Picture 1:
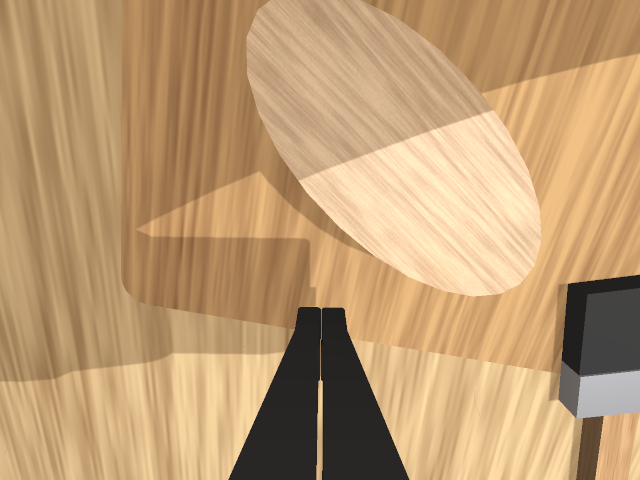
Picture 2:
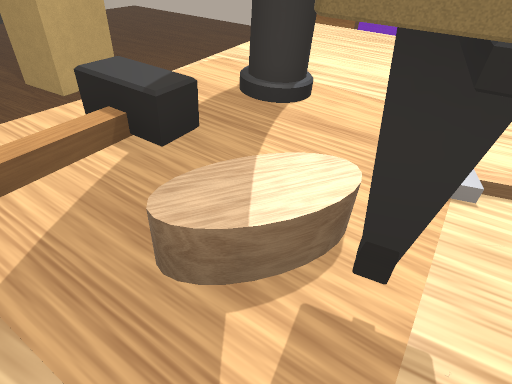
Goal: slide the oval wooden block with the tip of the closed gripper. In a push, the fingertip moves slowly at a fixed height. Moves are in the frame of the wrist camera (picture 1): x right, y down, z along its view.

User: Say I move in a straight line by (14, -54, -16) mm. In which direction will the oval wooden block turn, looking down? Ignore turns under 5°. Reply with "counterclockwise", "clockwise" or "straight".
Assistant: clockwise

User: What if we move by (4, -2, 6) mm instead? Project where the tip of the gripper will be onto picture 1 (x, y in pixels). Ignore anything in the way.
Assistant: (329, 314)
